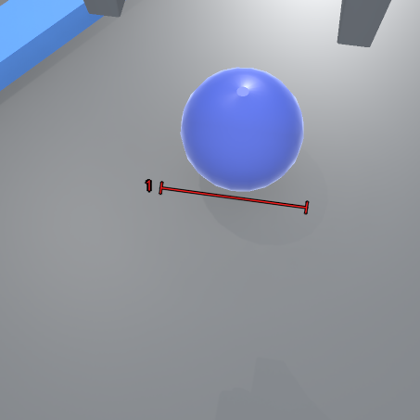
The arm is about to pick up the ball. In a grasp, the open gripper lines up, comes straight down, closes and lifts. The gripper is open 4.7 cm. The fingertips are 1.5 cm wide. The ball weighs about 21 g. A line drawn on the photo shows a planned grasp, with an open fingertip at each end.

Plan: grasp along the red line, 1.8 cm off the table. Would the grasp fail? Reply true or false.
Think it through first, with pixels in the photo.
Open fingertips: (161, 187) and (306, 207)
Way in: clear.
The fingers overlap it by 1.2 cm from their tips.
They only catch its edge, so the first finger pushes it aside.
Answer: true
